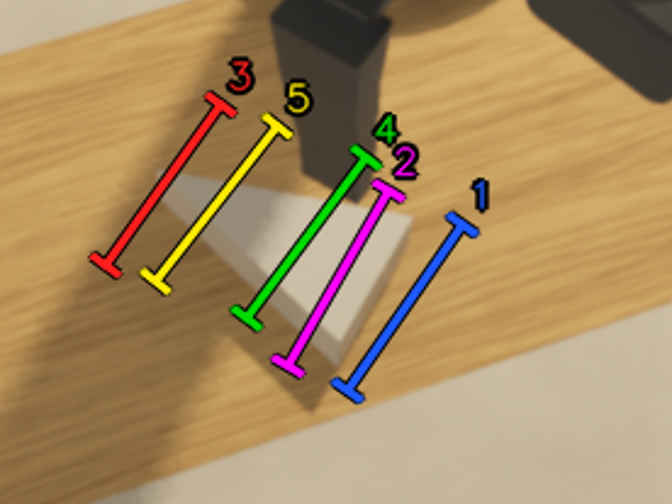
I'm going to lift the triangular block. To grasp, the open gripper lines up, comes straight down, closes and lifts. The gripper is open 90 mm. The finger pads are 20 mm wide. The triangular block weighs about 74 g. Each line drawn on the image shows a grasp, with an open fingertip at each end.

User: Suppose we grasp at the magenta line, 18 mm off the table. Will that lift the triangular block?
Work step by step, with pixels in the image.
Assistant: Open fingertips: [287, 365] and [388, 190]
Way in: clear.
The fingers overlap it by 7 mm from their tips.
Width at the pads: 59 mm
Once gripped, the pads press on it about 15° from head-on.
Weight: about 74 g
Center of mass: [301, 255], 19 mm horizontally from the middle of where it's gripped
The pads can hold that.
Answer: Yes
